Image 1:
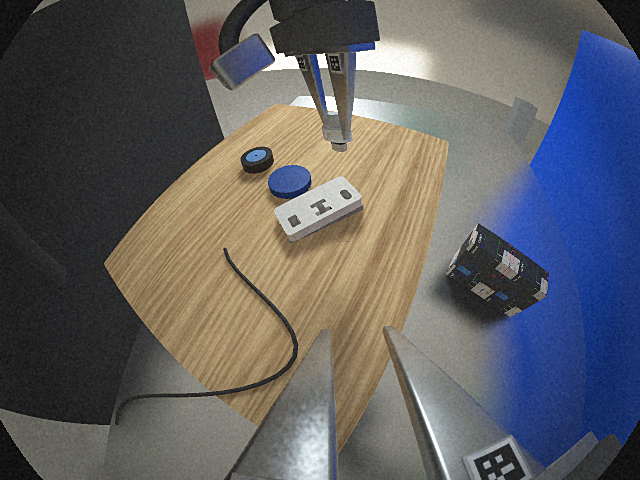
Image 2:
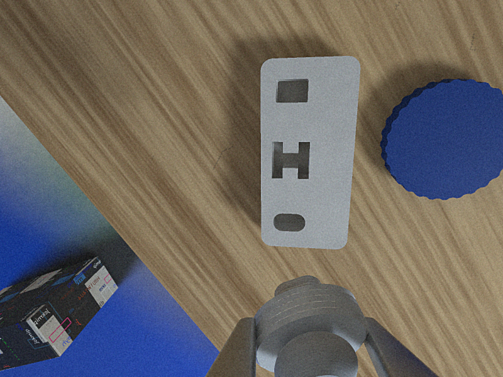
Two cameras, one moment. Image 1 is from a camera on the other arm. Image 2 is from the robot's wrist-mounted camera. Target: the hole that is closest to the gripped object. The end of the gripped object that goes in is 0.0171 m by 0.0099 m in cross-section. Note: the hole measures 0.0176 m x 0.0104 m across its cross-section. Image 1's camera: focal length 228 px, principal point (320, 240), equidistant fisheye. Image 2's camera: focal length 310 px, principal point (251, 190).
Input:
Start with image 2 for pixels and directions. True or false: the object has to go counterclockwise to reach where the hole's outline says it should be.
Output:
False.
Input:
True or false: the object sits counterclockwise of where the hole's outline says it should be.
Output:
True.
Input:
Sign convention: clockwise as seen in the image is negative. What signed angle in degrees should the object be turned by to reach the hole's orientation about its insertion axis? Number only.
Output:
-20
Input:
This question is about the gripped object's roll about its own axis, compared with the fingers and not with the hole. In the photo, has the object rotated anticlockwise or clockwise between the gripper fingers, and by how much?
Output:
It has rotated 20° anticlockwise between the fingers.
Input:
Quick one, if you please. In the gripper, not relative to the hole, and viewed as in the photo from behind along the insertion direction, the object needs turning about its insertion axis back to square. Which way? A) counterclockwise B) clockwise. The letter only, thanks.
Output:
B
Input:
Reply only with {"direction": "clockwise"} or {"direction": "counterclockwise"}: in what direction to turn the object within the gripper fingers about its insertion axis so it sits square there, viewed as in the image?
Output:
{"direction": "clockwise"}
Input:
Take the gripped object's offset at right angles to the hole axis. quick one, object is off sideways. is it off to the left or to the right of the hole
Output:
to the right
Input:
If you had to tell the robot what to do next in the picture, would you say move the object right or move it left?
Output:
I'd say move it left.
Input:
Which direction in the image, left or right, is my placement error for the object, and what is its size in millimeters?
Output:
Right, 5.2 mm
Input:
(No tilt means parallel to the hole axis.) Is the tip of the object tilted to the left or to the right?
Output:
The tip is tilted to the left.
